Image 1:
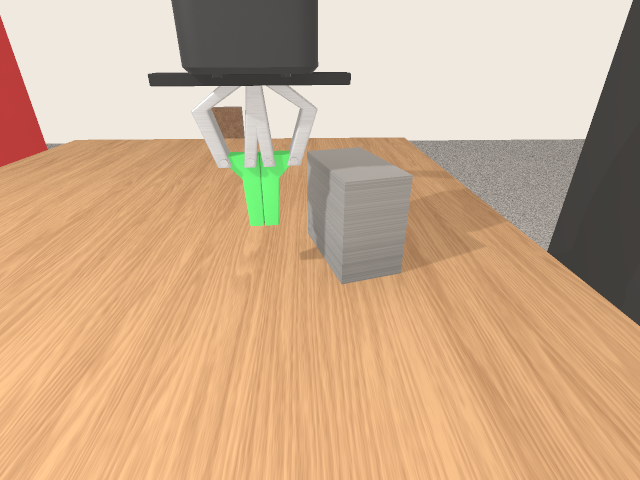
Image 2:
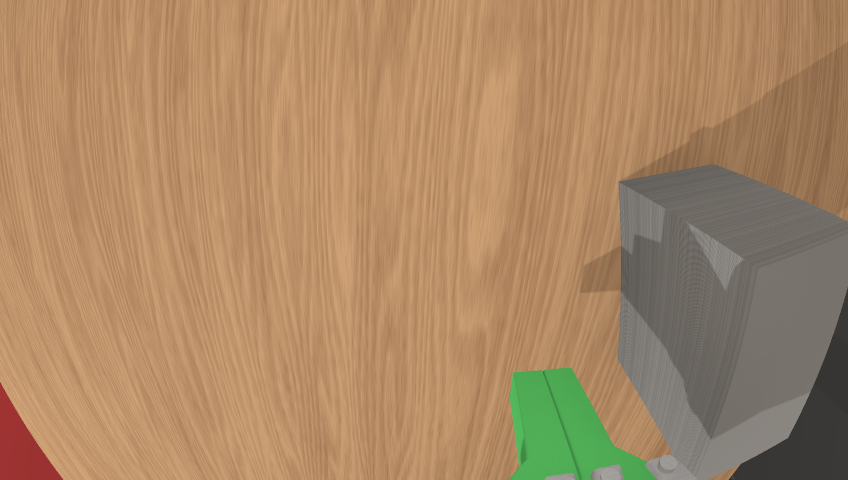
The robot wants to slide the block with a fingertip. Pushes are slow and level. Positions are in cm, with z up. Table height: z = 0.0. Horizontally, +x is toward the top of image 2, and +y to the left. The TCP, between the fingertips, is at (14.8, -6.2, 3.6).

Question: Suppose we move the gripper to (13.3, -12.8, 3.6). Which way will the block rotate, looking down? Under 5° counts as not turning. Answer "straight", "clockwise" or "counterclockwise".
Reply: counterclockwise

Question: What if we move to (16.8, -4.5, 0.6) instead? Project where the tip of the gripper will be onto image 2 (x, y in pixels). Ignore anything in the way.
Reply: (476, 280)

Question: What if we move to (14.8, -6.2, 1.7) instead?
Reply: (527, 345)

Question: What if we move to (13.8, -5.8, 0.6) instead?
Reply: (506, 349)

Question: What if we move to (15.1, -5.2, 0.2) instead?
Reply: (490, 317)

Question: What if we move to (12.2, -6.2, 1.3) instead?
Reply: (515, 393)

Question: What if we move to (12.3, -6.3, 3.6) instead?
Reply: (530, 436)
